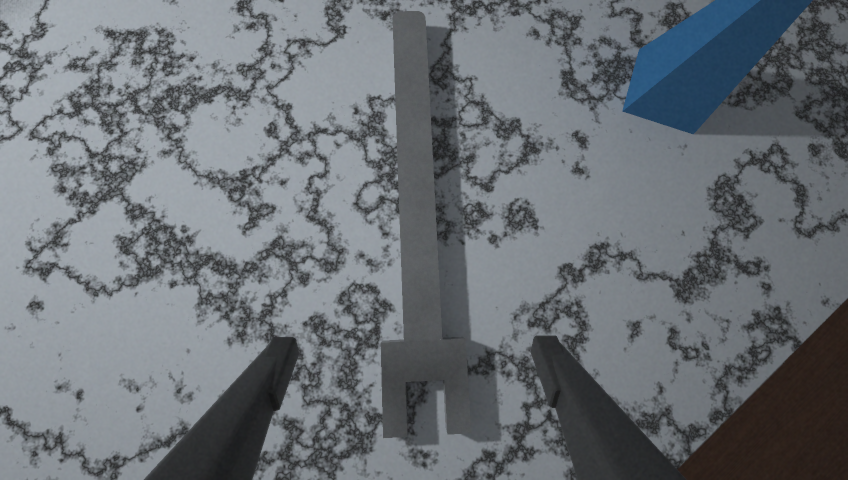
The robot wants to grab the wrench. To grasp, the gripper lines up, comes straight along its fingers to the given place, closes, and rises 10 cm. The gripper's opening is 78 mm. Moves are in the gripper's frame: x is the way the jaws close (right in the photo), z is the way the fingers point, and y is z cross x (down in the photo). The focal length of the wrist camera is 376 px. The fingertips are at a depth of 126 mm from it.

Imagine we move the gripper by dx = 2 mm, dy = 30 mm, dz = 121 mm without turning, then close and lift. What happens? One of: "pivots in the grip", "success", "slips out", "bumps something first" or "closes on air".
closes on air

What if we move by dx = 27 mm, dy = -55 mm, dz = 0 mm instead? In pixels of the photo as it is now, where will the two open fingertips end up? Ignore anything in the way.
(369, 191) and (665, 192)

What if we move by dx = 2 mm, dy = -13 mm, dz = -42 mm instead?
(247, 445) and (600, 441)

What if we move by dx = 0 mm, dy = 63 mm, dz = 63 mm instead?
(345, 344) and (484, 343)
